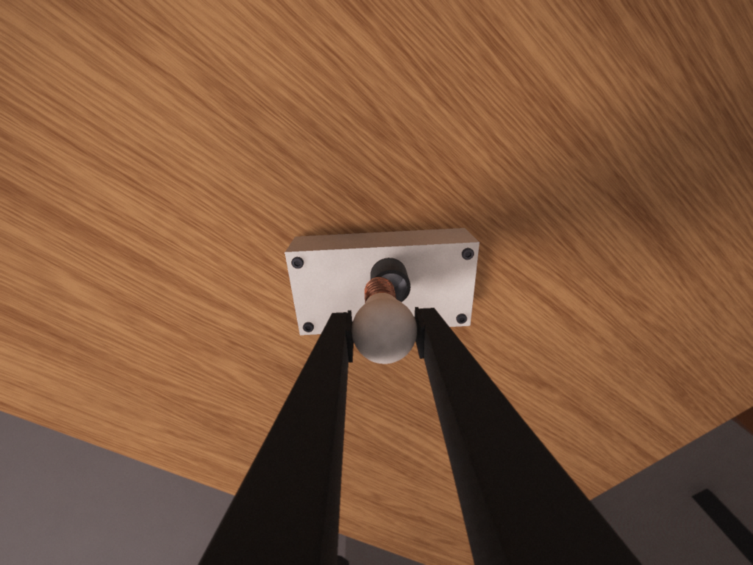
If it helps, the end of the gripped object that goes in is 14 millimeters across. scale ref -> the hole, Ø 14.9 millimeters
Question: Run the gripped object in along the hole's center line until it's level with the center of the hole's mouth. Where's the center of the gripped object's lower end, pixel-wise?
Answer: [379, 288]

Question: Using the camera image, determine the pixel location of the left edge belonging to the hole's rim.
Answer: [374, 290]

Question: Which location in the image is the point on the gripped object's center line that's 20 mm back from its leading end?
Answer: [382, 315]

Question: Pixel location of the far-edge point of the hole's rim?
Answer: [392, 302]

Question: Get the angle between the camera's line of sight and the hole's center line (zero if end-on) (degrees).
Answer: 28

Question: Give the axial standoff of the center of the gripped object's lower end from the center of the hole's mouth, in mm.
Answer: 1

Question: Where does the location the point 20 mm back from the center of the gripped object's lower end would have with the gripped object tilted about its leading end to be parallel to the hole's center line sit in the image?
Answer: [381, 312]

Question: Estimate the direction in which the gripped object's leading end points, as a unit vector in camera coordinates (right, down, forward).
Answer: [-0.06, -0.50, 0.86]

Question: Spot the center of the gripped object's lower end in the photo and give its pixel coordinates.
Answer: [379, 289]

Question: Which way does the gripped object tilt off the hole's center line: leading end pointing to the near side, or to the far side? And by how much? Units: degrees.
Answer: 4° to the near side

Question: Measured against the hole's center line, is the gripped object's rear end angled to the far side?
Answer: Yes

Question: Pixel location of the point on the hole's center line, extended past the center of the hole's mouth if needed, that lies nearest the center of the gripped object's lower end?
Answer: [390, 288]

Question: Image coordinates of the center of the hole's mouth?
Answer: [390, 288]
